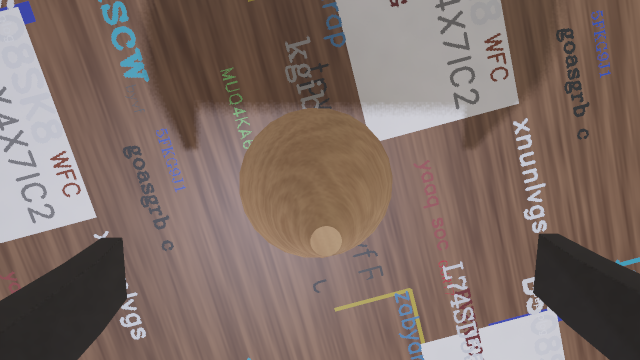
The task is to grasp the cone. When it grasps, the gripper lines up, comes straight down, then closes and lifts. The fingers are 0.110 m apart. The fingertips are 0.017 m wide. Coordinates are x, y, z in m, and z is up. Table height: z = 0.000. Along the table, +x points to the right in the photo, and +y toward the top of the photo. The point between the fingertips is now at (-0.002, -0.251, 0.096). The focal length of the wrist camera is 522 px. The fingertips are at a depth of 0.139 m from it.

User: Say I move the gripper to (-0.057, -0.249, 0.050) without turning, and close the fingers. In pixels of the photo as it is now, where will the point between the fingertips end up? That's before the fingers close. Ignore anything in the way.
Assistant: (168, 216)

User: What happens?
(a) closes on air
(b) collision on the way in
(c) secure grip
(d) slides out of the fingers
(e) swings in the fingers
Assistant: b
